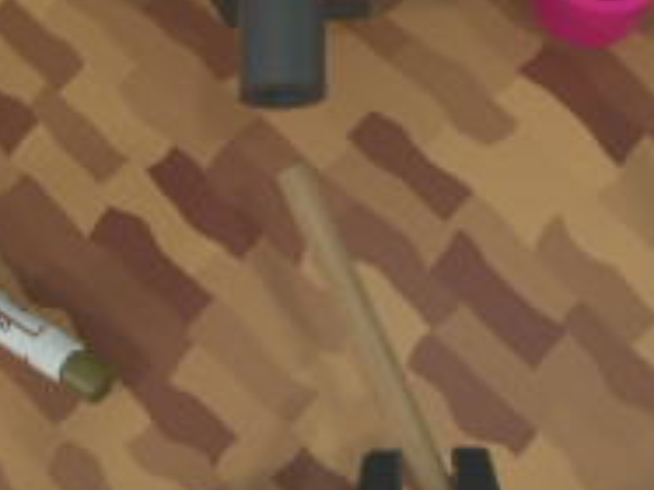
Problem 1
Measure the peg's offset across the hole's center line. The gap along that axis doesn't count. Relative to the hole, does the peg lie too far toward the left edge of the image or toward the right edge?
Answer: It lies too far toward the right edge.
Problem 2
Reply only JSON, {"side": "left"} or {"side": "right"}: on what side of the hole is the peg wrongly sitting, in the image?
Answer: {"side": "right"}
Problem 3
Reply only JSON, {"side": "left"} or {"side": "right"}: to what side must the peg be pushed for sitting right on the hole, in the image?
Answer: {"side": "left"}
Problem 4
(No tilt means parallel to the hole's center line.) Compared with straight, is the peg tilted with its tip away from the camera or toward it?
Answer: It's tilted with its tip away from the camera.
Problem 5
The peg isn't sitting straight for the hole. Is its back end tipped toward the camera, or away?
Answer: Toward
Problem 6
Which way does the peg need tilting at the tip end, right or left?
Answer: Right
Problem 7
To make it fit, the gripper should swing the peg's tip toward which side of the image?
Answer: Right
